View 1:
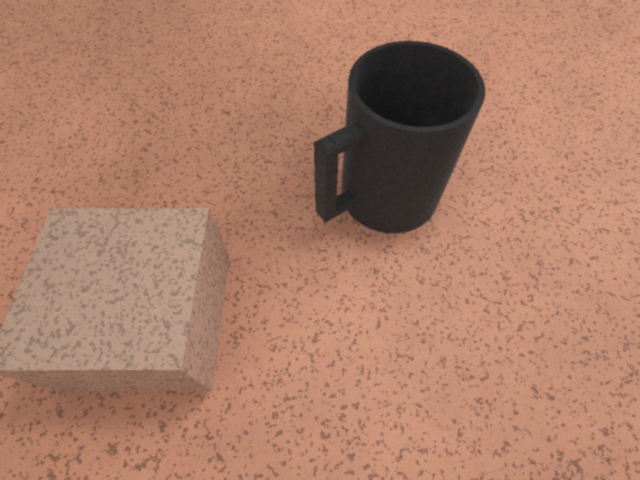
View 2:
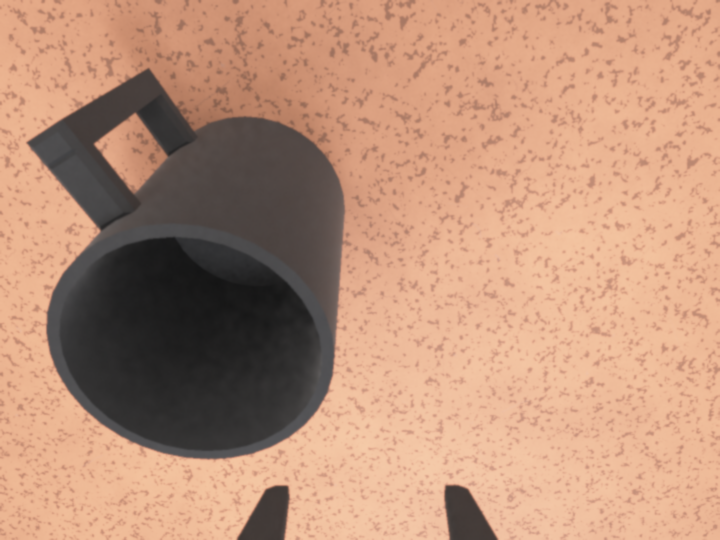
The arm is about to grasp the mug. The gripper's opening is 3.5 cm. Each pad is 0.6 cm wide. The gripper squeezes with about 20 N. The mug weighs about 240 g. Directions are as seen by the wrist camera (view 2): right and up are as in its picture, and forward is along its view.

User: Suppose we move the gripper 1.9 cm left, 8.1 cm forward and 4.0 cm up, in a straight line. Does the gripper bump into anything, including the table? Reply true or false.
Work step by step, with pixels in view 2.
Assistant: Path of the gripper's tip: (366, 491) to (311, 297)
Height above the table: 14.0 cm to 5.0 cm
Nothing is in the way.
Answer: false

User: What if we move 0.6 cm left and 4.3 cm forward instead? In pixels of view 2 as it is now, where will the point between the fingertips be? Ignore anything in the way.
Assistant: (344, 439)

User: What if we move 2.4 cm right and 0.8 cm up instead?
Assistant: (473, 457)
